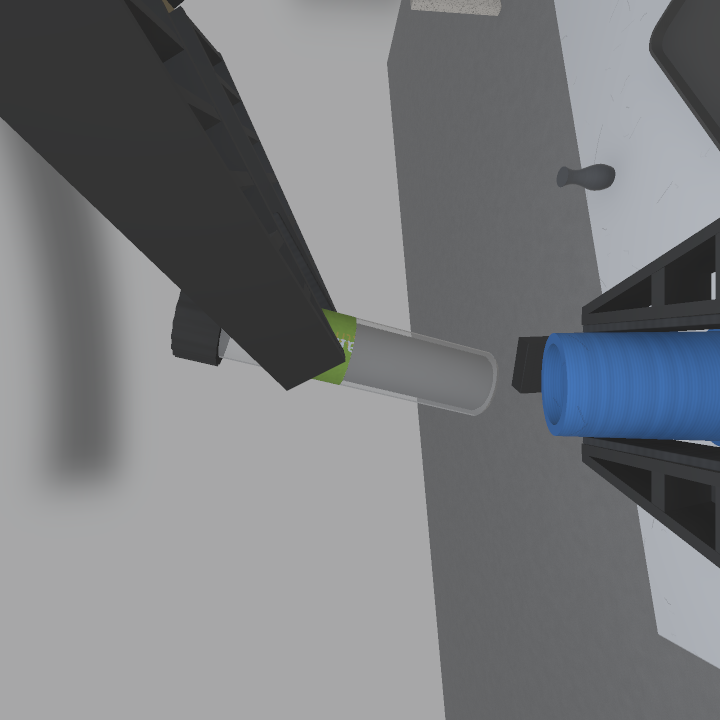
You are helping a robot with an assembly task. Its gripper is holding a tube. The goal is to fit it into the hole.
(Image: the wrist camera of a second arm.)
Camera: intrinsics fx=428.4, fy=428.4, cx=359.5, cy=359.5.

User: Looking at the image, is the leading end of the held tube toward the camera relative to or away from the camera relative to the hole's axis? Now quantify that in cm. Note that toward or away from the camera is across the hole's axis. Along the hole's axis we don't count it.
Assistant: 0.87 cm away

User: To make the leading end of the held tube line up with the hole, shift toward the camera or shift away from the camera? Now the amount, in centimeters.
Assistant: 0.87 cm toward

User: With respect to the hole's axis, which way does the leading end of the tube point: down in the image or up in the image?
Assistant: Down

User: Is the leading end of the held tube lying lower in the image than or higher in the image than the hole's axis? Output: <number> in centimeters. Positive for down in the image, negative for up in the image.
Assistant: 0.02

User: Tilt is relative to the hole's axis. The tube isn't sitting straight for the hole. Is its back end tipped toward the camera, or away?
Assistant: Toward

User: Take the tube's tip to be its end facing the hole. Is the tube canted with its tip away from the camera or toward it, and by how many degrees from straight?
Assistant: Tip away from the camera, 22.3°

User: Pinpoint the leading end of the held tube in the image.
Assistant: (482, 384)

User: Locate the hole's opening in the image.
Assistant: (552, 384)

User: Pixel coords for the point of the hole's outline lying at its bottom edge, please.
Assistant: (553, 424)

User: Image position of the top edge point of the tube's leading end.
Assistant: (488, 356)

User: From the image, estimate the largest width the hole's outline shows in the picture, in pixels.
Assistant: 81

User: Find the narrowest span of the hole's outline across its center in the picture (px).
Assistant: 20

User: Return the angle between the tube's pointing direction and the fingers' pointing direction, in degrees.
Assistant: 46.6

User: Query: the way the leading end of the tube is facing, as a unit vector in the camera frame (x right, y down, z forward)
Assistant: [0.96, 0.23, 0.18]

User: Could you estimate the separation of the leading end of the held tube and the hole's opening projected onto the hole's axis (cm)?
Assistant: 1.45

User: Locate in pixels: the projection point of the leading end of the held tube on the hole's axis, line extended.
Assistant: (486, 383)

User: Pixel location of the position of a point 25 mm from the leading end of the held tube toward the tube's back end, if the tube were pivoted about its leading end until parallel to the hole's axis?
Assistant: (384, 383)

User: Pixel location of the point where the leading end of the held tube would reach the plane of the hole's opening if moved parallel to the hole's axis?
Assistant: (543, 385)
